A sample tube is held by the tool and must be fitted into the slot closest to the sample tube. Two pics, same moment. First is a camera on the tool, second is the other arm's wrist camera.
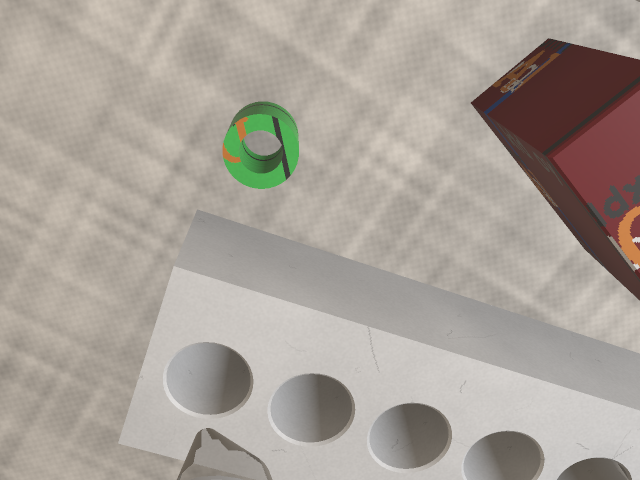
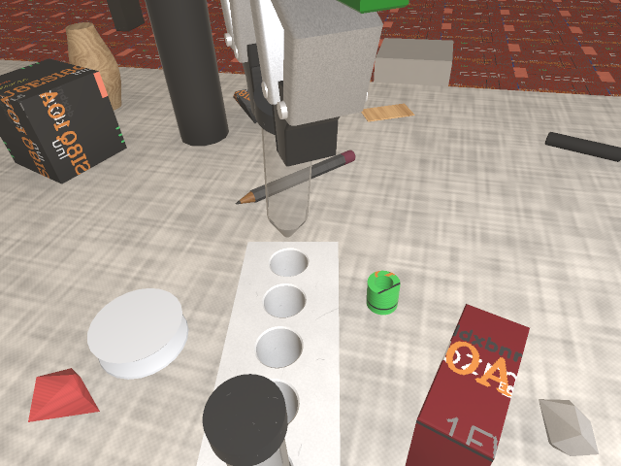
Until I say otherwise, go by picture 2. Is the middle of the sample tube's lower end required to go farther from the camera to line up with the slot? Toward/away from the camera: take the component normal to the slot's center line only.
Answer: Yes
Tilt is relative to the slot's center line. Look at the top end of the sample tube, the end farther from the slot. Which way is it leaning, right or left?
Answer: Right
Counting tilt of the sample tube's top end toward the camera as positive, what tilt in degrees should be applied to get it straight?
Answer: -16°
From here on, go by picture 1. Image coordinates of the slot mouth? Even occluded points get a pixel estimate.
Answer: (208, 381)
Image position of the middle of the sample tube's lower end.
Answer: (206, 437)
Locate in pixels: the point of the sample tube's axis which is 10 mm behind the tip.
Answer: (214, 468)
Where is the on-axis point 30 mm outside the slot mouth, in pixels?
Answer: (190, 465)
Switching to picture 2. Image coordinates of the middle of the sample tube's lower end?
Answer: (287, 233)
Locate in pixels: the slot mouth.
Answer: (288, 261)
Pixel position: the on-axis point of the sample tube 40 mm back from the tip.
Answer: (287, 181)
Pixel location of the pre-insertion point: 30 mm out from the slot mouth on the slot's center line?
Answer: (284, 218)
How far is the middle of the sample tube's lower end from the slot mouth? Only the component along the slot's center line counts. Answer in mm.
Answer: 22.0 mm
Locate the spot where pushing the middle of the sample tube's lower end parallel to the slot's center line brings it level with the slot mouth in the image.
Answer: (290, 264)
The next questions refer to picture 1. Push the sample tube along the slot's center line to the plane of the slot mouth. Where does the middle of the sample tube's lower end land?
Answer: (217, 379)
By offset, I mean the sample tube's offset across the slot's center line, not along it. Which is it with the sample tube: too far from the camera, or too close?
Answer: Too close to the camera, 1.0 mm.
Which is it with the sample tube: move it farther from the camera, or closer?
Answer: Move it farther from the camera, 1.0 mm.
